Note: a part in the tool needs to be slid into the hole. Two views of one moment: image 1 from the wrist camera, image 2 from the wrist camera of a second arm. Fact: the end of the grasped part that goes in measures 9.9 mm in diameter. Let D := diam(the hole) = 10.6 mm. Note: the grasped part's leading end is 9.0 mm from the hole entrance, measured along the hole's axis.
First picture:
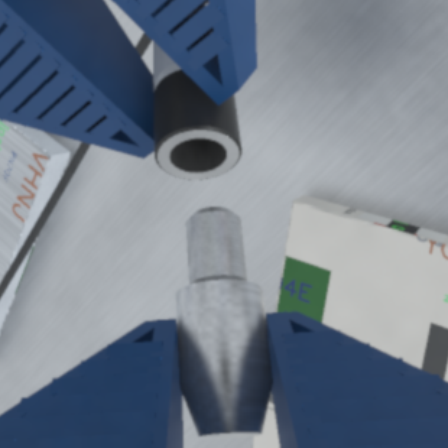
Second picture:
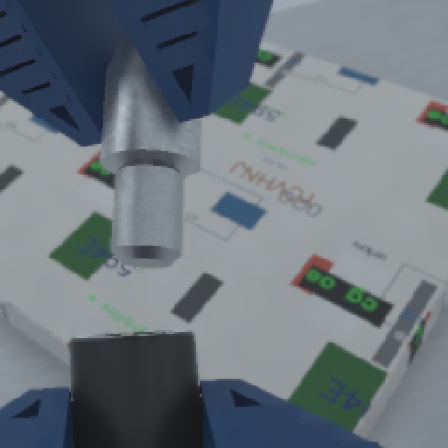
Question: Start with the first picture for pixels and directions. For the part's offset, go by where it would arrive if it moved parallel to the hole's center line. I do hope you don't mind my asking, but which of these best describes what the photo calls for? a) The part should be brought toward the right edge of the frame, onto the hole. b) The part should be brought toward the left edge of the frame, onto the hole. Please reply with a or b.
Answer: b
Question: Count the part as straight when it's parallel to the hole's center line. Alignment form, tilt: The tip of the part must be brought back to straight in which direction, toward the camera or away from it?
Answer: The tip must be brought back 10° away from the camera.
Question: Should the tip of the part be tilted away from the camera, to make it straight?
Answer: Yes
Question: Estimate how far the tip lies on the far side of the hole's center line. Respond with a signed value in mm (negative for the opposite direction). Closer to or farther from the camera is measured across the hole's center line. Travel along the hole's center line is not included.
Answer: 6
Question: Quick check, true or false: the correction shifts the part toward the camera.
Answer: True
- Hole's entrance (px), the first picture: (198,155)
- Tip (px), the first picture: (212,214)
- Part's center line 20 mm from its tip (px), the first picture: (221,329)
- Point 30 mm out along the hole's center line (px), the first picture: (209,315)
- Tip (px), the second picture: (145,263)
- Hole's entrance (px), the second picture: (131,334)
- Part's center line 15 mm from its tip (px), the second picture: (150,159)
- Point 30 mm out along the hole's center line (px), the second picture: (117,107)
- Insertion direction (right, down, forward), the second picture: [0.05, 0.96, -0.29]
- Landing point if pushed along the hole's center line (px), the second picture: (150,332)
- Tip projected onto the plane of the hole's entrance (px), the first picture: (209,173)
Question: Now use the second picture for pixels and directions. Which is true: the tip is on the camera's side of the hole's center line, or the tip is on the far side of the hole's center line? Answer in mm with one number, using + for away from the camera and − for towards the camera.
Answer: 5
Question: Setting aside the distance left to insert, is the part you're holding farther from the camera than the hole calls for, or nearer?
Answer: Farther
